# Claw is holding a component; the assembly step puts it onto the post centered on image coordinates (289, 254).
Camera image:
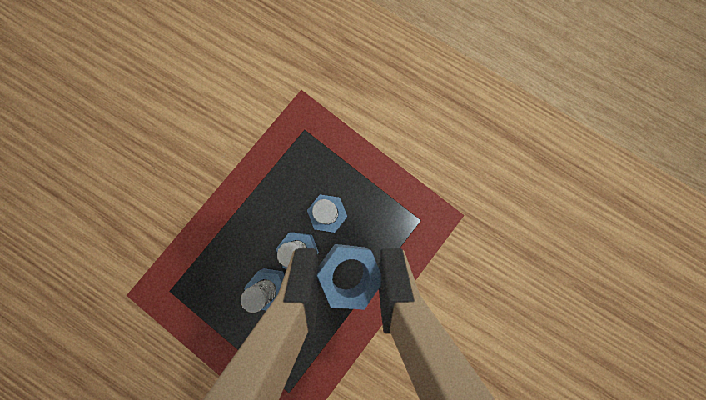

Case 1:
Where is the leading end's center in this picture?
(346, 272)
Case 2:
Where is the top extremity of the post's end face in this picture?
(289, 243)
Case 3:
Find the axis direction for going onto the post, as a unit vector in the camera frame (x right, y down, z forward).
[-0.01, 0.09, 1.00]
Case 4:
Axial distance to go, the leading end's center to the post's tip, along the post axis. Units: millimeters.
Can't tell exactly from nearly end-on: probably 26 to 44 mm. A side view would help.
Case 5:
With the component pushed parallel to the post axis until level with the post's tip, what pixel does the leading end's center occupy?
(347, 262)
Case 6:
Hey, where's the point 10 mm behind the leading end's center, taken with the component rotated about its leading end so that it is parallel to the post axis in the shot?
(346, 275)
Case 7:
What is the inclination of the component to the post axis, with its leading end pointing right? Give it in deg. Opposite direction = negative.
-9.2
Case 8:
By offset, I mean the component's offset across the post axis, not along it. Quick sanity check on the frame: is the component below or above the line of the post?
Below
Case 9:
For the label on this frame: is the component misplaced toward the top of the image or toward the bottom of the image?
Bottom
